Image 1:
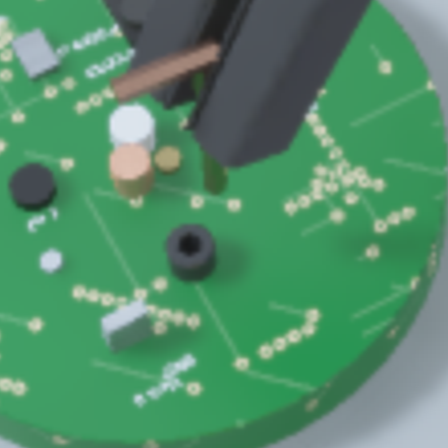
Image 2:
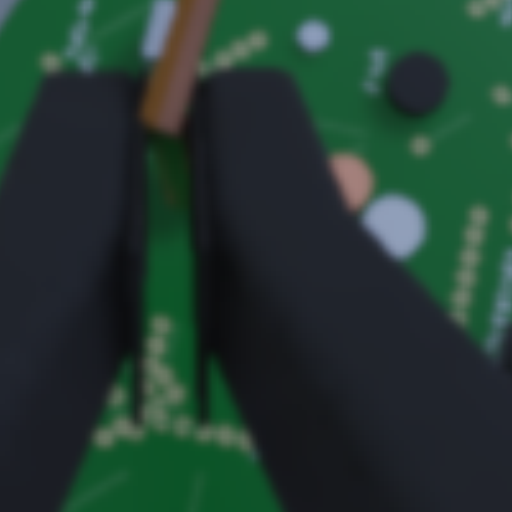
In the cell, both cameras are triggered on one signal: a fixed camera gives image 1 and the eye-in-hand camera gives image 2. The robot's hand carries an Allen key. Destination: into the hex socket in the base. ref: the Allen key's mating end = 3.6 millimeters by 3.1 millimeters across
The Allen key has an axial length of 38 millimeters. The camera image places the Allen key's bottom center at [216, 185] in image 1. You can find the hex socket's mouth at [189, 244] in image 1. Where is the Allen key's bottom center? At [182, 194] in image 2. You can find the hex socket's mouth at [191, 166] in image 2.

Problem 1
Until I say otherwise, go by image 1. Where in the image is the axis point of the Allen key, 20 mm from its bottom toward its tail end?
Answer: [209, 117]

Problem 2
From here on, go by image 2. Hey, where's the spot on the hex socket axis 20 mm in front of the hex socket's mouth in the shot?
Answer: [190, 121]

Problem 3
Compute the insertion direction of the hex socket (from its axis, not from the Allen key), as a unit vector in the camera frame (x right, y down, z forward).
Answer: [-0.01, 0.22, 0.98]

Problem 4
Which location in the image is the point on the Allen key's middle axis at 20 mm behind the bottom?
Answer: [173, 153]

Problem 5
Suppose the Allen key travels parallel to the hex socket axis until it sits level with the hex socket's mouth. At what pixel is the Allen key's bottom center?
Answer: [183, 217]

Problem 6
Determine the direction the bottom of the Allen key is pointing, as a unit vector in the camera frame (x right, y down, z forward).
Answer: [0.02, 0.20, 0.98]

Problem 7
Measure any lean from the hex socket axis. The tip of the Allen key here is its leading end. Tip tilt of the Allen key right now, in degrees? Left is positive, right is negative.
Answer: -2°

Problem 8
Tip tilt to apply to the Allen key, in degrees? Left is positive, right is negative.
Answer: +2°

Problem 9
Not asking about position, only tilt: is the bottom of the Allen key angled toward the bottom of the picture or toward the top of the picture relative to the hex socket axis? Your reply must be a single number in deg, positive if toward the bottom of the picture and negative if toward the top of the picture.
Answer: -1

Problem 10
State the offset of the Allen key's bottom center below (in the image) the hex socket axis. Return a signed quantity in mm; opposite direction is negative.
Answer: 5.5

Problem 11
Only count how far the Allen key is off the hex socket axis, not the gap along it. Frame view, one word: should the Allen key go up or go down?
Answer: up

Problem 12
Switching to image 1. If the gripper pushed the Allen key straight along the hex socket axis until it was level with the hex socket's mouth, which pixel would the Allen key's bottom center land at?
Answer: [222, 225]

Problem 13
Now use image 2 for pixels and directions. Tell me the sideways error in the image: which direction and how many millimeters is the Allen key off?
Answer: Left, 0.8 mm

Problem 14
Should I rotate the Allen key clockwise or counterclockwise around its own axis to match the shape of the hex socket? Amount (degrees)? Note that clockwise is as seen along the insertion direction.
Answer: Unclear from this view: somewhere between 6° clockwise and 30° counterclockwise. A closer look or another angle would help.
